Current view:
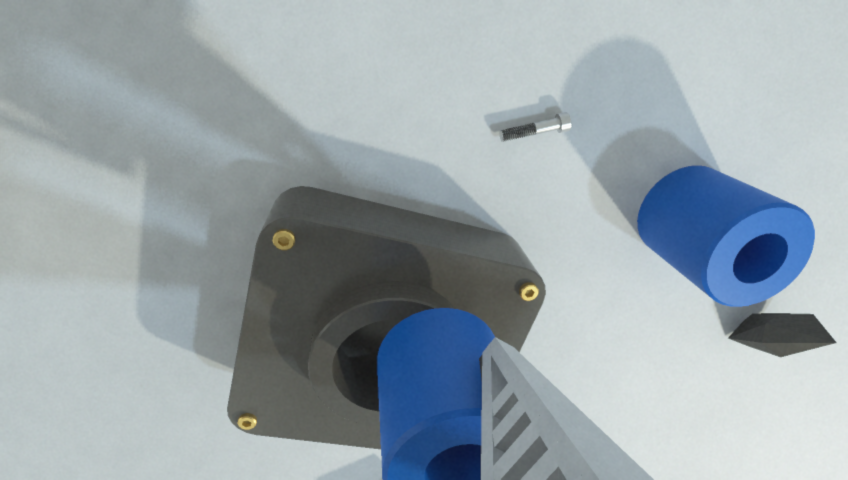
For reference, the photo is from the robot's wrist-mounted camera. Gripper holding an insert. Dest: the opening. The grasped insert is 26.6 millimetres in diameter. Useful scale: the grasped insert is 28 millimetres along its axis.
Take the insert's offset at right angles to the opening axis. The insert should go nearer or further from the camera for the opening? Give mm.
Further, 4.4 mm.
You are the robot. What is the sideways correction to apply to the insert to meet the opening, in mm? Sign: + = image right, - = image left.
-10.6 mm
